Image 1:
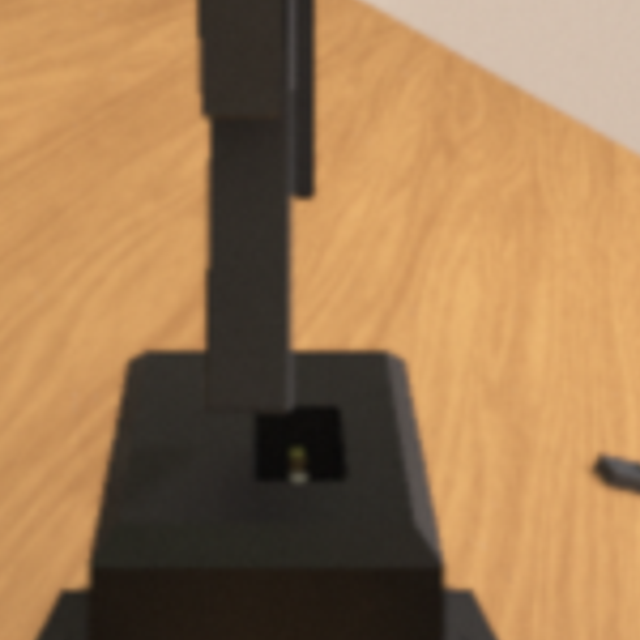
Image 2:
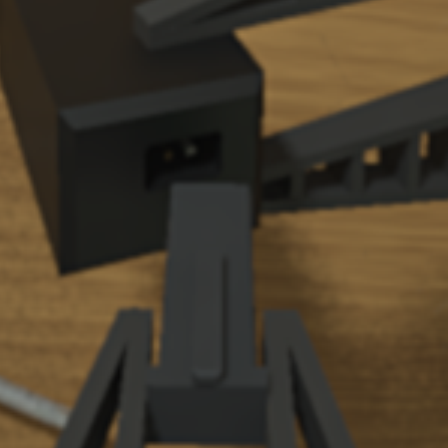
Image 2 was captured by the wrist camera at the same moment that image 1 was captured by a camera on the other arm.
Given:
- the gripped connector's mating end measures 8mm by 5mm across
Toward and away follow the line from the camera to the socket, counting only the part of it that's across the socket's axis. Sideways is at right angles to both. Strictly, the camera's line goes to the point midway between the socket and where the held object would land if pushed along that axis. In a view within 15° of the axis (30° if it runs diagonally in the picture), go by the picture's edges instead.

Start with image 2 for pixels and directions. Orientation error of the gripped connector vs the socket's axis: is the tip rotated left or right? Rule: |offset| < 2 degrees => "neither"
right
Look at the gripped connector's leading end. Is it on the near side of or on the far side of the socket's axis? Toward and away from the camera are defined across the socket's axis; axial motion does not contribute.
far side
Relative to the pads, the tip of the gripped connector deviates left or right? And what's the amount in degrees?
0 degrees
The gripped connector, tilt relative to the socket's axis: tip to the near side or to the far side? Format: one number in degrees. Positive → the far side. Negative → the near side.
10
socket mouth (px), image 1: (298, 442)
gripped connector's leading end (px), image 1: (248, 402)
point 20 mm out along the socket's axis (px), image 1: (299, 118)
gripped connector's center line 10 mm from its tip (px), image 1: (250, 224)
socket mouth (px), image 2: (184, 161)
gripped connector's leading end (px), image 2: (210, 203)
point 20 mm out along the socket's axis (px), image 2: (258, 296)
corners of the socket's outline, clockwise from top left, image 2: (145, 146), (222, 130), (221, 176), (144, 193)
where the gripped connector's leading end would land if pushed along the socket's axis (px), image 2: (199, 183)
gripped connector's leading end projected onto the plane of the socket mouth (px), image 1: (248, 458)
